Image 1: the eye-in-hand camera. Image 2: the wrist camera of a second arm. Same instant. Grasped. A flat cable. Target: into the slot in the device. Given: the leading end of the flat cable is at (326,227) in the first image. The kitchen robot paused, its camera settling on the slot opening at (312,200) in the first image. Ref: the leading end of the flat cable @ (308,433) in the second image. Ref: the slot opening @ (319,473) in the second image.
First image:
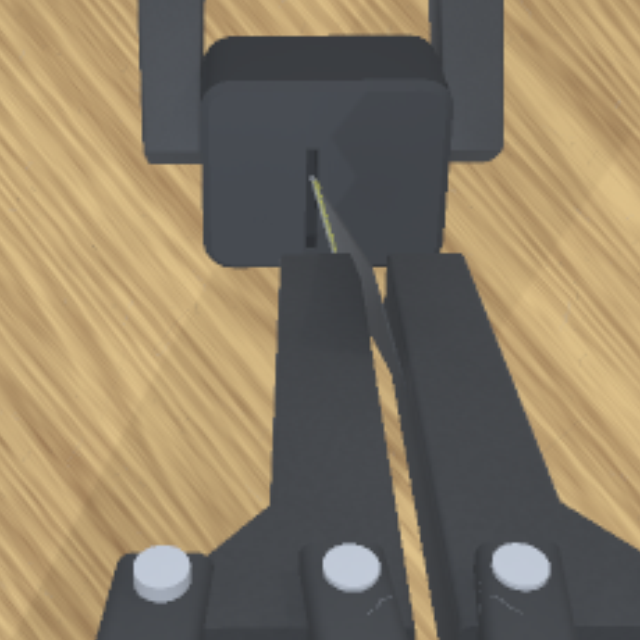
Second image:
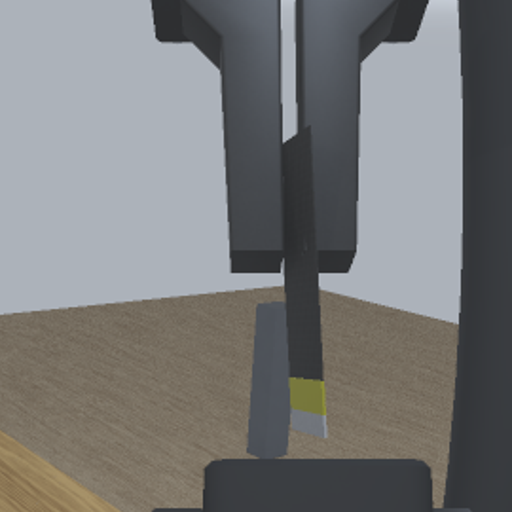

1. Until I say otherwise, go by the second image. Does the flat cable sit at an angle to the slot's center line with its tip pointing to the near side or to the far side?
far side
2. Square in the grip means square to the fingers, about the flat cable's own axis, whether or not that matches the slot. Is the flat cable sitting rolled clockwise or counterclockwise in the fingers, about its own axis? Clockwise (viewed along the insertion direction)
counterclockwise
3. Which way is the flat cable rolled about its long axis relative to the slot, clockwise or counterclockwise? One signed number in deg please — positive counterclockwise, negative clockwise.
16
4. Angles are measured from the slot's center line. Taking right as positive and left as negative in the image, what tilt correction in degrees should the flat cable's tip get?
-2°
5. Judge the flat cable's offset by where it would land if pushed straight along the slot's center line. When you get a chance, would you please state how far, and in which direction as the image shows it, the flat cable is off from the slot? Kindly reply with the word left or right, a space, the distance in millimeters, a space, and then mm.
left 1.7 mm
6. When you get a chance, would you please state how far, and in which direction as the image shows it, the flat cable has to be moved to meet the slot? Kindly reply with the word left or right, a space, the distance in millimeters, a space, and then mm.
right 1.7 mm
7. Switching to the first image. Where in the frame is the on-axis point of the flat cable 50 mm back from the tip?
(387,333)
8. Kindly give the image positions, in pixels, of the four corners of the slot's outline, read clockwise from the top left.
(308,150), (317,150), (315,248), (306,248)
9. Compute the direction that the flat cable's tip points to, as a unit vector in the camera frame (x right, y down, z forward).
[-0.07, -0.15, 0.99]
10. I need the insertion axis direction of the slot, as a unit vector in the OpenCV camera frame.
[0.00, -0.44, 0.90]
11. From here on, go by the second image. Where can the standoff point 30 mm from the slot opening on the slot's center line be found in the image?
(315,315)
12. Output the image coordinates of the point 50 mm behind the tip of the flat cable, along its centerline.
(293,151)
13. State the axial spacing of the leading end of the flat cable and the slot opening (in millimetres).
7.5 mm
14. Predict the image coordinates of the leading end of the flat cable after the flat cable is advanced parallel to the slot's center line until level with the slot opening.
(309,473)
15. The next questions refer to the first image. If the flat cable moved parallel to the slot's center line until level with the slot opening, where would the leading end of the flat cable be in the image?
(323,202)
